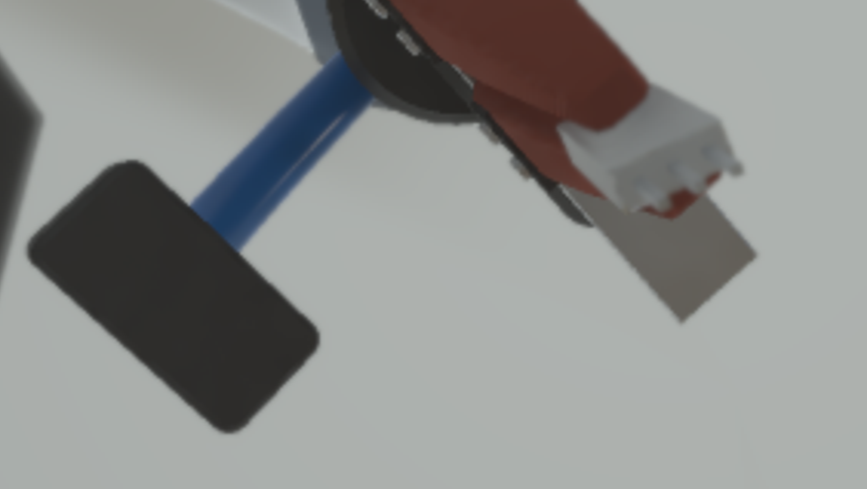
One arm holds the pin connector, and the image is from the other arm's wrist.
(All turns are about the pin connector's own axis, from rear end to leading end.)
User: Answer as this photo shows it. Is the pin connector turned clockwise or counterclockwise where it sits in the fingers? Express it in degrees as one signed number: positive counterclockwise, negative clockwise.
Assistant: -17
